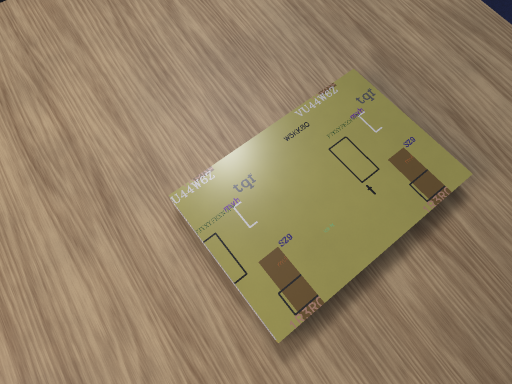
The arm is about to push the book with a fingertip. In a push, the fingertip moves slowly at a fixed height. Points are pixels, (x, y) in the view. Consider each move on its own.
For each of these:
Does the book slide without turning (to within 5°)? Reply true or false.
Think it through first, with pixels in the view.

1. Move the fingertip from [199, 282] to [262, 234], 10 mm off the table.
Center of mass: [319, 189]
The line of the push goes through the center of mass.
That leaves almost no lever to turn it.
Answer: true

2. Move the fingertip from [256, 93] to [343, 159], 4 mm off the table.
Center of mass: [319, 189]
Looking along the push, its line passes 36 mm left of the center of mass.
Pushing on the left turns it clockwise.
Answer: false
